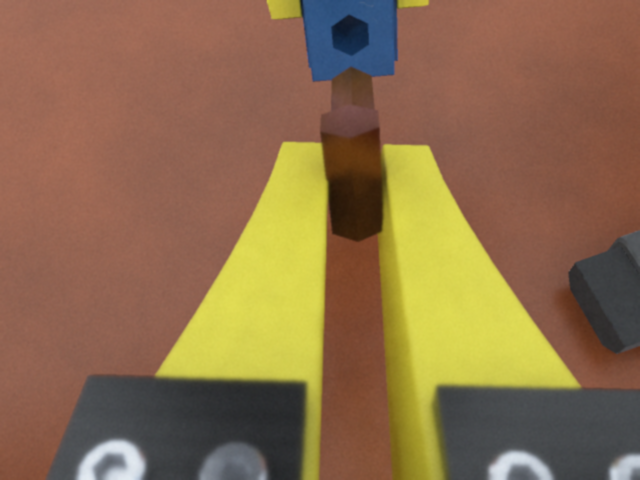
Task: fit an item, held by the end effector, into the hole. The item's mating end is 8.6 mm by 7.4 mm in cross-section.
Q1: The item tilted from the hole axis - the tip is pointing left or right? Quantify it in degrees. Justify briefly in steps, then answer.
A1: Tip at [352, 86]
30 mm back along its center line: [355, 176]
If it were straight, that would be at [355, 176]
The difference has a component of 0.2 px left
At about 6.73 px/mm, that's 0.2 / 6.73 = 0.0 mm
Its rear end leans asin(0.0 / 30) = 0° that way
So: 0 deg

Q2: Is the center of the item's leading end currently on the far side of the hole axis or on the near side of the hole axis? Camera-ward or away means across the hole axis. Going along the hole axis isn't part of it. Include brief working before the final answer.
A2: Tip at [352, 86], hole at [350, 35]
Gap along the axis ≈ 19.7 mm
Pushed straight in, it lands at [351, 45]
Its miss has a component of 10.2 px to the far side
Scale that way ≈ 4.61 px/mm
Offset = 10.2 / 4.61 = 2.2 mm
So: Far side

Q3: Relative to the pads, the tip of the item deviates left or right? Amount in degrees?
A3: 0 deg
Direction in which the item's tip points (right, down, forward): [0.02, -0.65, 0.76]
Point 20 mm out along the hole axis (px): [351, 76]
